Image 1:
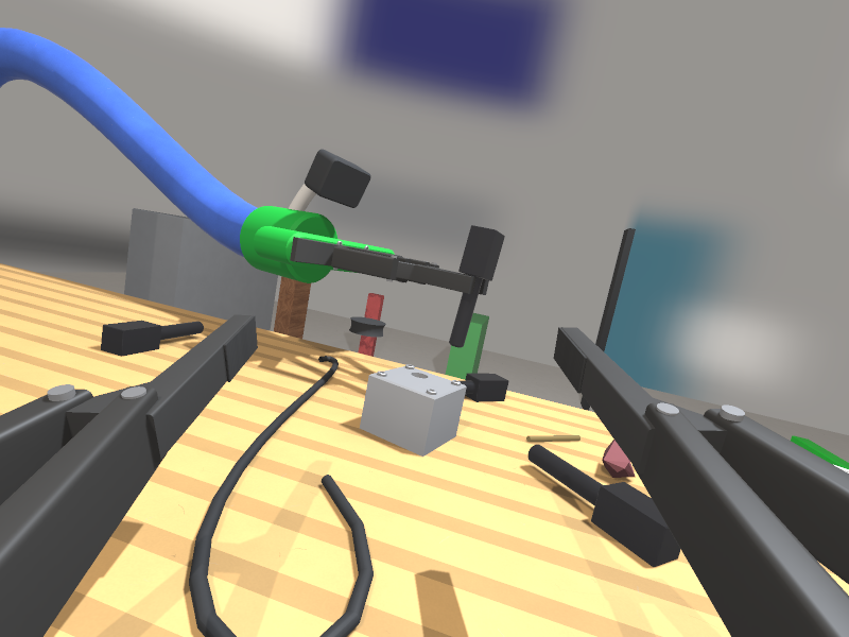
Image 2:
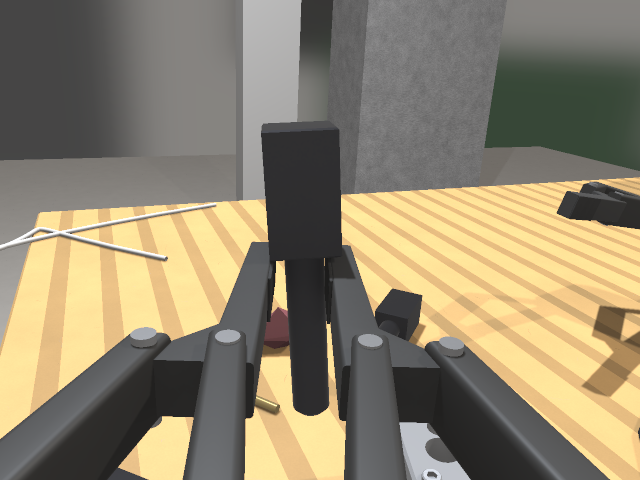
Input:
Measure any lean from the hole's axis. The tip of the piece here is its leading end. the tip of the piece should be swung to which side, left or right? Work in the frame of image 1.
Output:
right
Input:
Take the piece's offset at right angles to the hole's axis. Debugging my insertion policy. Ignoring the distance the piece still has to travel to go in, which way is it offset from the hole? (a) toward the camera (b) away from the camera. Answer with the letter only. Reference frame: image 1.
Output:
b
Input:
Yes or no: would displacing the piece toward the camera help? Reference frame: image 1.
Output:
Yes
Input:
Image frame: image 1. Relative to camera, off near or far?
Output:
Far
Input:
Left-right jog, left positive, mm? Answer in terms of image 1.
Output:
20.2 mm
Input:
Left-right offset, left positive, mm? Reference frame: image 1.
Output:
-20.2 mm
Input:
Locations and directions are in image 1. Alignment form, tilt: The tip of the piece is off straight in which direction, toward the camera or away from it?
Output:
The tip is off straight by 3° toward the camera.
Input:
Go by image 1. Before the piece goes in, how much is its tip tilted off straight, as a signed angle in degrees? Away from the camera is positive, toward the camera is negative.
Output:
-3°
